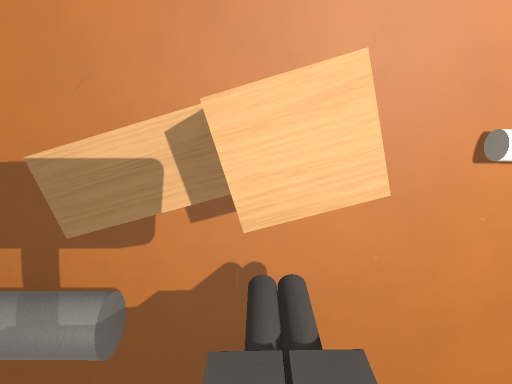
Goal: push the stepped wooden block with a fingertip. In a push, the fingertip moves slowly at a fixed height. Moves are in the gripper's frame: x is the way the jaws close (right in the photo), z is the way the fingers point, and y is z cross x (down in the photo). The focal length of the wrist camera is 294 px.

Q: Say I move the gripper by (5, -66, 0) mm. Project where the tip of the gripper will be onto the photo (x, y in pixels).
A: (287, 155)

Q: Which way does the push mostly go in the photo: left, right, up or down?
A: up

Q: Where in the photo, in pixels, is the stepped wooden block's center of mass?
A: (235, 148)

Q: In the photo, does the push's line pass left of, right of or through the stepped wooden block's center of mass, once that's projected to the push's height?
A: Right of it

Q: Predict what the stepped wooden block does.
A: It slides, and turns counterclockwise by about 15° (seen from above).

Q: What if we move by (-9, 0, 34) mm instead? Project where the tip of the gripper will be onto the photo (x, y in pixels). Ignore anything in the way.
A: (257, 253)

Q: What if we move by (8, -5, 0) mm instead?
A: (294, 280)

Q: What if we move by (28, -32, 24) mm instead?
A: (327, 209)

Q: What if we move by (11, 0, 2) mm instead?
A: (299, 286)

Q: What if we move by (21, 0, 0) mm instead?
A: (321, 288)
